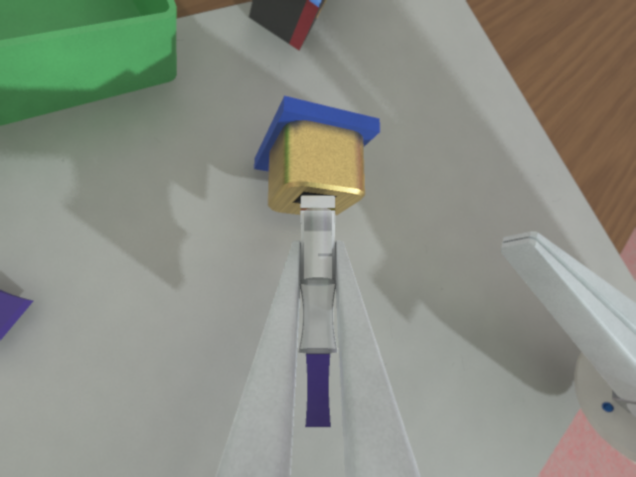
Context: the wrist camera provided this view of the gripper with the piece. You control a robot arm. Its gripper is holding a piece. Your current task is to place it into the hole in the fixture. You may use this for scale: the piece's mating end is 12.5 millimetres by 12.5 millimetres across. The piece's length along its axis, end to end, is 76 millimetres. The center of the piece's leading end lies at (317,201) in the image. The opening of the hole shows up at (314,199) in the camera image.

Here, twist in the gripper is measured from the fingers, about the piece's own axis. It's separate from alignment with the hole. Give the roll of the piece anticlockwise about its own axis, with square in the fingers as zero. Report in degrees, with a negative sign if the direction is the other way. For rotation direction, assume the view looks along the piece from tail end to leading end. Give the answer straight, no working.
0

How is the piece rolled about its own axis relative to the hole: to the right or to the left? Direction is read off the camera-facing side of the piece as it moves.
left

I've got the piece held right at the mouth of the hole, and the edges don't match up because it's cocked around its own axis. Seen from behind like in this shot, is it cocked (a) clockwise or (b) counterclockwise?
b

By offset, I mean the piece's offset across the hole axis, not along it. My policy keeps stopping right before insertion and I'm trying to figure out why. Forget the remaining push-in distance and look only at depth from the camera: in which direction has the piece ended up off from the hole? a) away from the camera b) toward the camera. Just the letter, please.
b

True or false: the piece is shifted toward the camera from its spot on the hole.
True

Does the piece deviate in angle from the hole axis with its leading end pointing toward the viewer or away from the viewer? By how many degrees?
0°

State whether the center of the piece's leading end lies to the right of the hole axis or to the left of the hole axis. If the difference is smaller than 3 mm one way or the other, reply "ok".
ok

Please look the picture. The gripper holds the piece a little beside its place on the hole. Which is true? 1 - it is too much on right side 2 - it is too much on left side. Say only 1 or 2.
1
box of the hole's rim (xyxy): [294, 192, 335, 205]
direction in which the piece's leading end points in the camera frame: [0.00, -0.97, 0.22]
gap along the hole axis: 3.0 mm
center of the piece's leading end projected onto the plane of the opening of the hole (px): (317,193)
